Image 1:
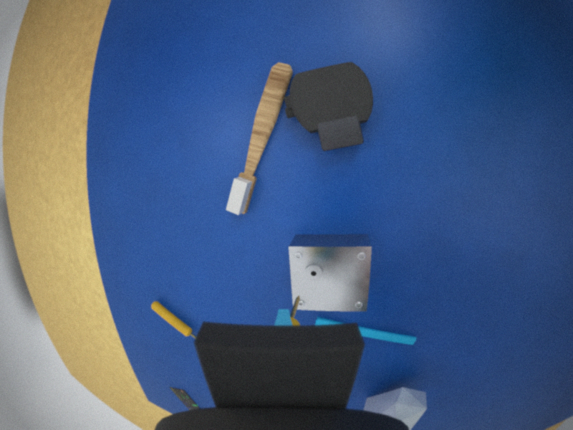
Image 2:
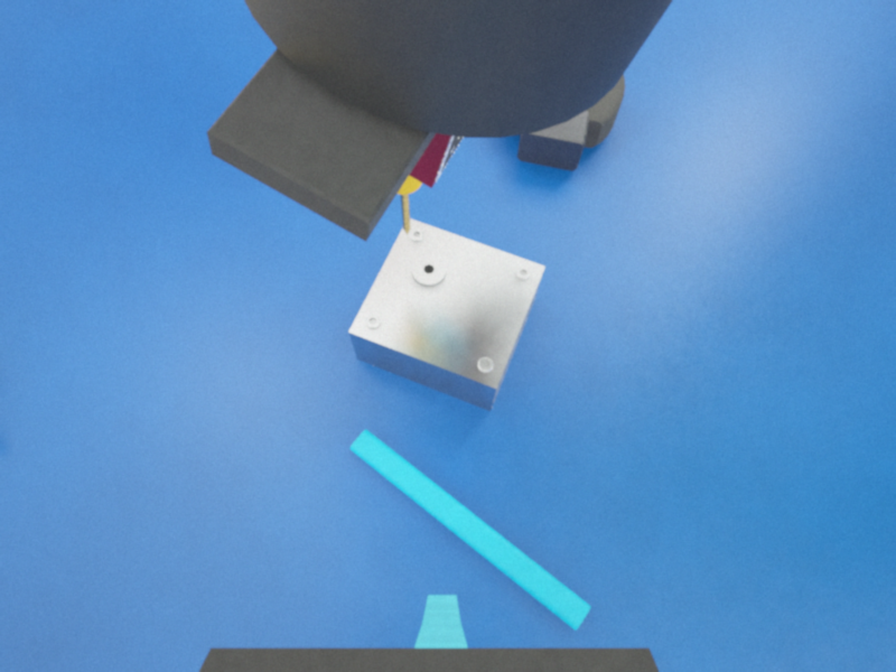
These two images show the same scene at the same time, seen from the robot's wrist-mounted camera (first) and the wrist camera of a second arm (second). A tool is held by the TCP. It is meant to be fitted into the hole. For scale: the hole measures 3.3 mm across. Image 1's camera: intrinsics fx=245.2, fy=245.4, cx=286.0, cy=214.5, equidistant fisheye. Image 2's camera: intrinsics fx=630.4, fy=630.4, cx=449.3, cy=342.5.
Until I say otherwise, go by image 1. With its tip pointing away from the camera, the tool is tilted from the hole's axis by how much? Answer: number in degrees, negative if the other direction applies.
0
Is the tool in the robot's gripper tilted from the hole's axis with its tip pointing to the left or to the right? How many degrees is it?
0 degrees
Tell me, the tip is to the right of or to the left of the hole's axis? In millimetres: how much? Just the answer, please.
Left, 4 mm
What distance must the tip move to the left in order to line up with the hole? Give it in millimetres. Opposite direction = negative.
-4
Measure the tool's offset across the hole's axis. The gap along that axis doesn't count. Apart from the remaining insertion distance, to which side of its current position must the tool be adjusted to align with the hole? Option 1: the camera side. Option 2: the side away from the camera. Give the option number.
1
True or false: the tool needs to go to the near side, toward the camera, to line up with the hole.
True
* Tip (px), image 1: (299, 295)
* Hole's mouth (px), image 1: (313, 273)
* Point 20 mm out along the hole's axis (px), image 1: (308, 291)
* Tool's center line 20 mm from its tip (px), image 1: (291, 319)
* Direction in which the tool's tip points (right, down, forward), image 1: [0.22, -0.25, 0.94]
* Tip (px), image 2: (407, 234)
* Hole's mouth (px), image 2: (428, 269)
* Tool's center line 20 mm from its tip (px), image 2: (404, 189)
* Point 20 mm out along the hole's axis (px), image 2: (428, 232)
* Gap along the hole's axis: 20 mm
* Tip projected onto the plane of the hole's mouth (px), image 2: (410, 270)
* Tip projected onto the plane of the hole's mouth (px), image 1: (304, 277)
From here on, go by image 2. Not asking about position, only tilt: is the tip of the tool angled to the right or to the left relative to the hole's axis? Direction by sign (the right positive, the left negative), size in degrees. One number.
0
